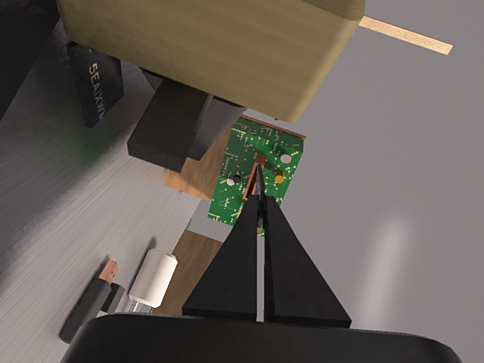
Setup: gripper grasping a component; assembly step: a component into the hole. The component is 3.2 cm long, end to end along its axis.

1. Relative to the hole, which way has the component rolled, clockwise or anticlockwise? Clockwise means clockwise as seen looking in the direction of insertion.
Anticlockwise

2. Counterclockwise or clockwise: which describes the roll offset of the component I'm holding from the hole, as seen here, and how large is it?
Counterclockwise, 13°.

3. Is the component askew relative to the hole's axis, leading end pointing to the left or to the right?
Left

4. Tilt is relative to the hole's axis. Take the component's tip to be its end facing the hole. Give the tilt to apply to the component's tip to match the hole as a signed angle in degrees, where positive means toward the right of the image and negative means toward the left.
+10°

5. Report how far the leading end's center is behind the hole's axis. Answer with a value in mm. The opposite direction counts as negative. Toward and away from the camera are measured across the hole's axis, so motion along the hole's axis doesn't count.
-3

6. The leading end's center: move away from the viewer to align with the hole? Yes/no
Yes

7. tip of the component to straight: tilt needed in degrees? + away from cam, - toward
-7°

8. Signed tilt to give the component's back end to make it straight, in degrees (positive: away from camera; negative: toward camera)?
+7°
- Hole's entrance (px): [252, 182]
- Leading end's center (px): [257, 182]
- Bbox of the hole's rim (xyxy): [245, 165, 261, 199]
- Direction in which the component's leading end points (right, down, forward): [-0.02, -0.43, 0.90]
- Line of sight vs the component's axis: 26°
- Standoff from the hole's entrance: 2 mm
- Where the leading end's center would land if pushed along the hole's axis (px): [258, 180]
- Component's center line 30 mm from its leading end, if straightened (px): [249, 209]
